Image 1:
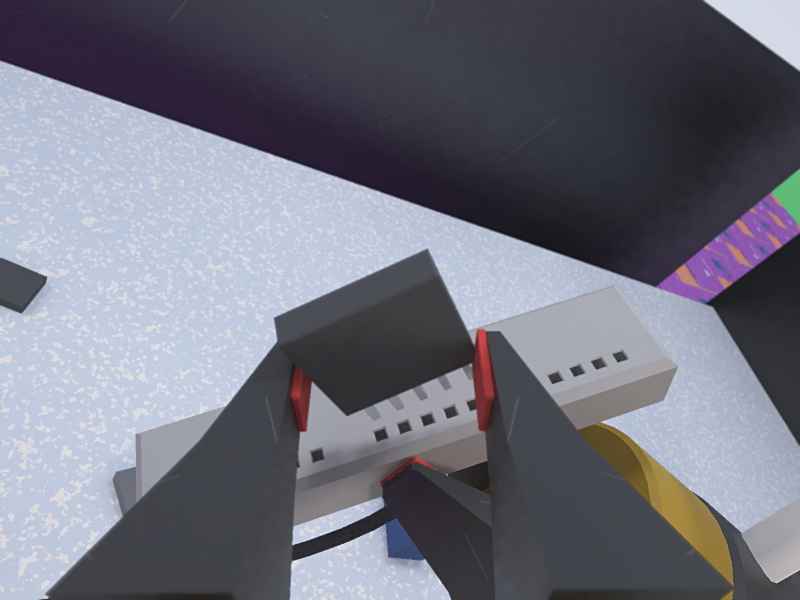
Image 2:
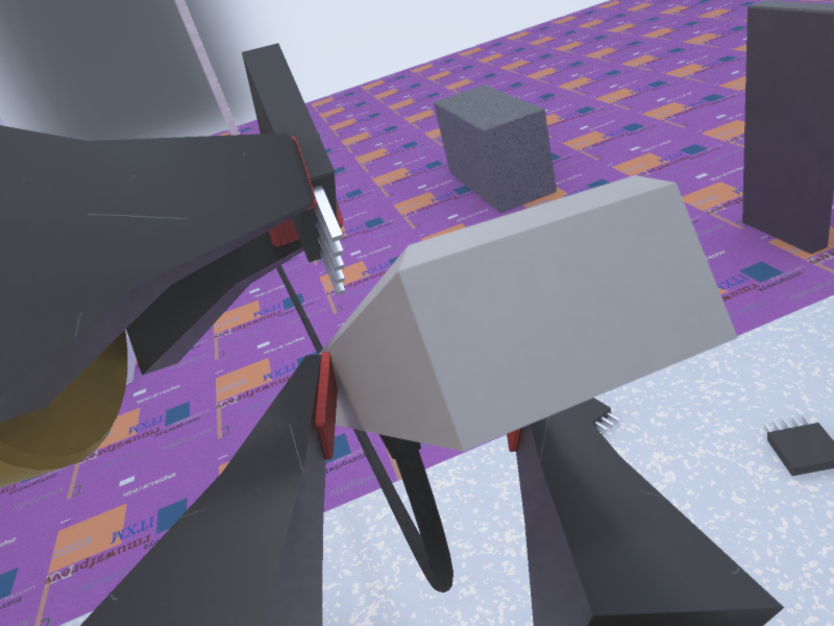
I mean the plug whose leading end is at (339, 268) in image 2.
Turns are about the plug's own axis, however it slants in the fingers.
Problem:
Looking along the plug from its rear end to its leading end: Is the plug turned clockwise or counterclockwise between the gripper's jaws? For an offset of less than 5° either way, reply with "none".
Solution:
counterclockwise
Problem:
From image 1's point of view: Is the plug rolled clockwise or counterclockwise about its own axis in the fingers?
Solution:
counterclockwise
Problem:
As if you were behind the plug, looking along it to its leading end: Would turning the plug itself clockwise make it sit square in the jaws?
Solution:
yes
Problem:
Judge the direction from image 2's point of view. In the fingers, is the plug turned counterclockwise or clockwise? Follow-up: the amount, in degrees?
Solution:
clockwise, 15°
